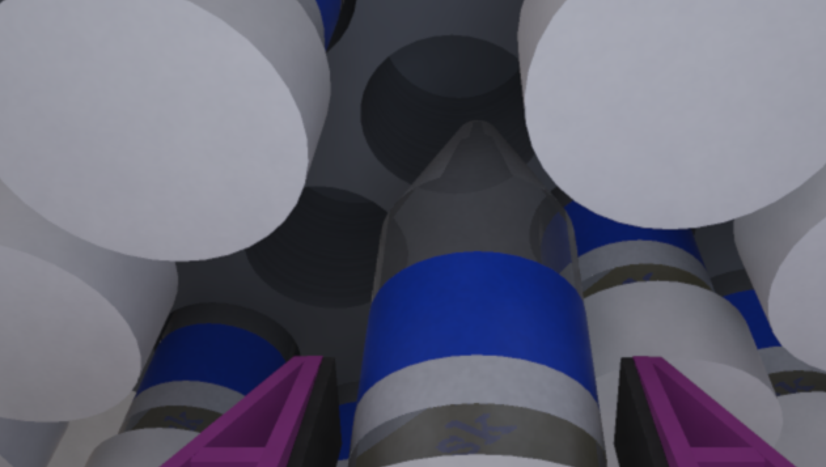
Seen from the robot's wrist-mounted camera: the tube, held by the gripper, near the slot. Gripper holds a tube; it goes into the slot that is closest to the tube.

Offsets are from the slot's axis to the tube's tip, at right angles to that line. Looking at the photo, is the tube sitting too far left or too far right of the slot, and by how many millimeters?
Too far right, 3.9 mm

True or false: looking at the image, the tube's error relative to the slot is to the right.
True

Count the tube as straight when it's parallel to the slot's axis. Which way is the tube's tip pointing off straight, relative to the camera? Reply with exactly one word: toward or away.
toward

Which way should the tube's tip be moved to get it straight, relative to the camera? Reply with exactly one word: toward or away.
away

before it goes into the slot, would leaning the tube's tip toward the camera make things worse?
yes

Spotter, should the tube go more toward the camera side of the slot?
Yes
